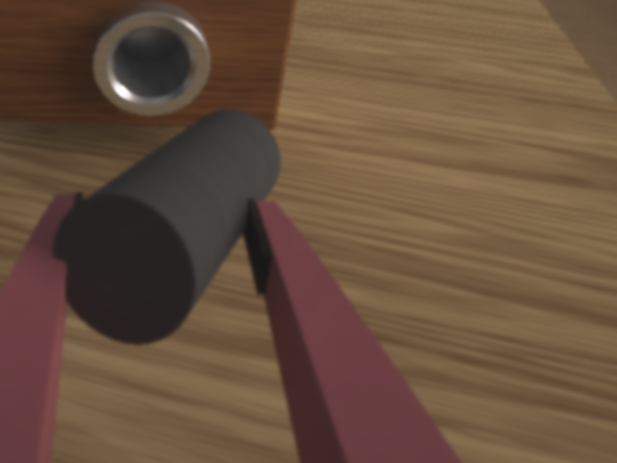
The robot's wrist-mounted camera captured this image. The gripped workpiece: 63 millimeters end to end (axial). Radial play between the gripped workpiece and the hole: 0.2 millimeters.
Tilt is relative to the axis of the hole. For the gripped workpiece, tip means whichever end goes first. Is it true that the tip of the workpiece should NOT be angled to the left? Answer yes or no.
no
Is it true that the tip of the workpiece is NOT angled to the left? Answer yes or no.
yes
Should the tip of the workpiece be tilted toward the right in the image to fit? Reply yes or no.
no
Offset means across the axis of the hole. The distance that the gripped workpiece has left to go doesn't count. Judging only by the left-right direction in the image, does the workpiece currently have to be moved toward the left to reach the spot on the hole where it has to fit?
Yes
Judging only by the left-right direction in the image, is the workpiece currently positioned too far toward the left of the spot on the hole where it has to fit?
No
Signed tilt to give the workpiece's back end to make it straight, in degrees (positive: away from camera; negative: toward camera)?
+23°
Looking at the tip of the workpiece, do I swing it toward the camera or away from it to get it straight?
Toward
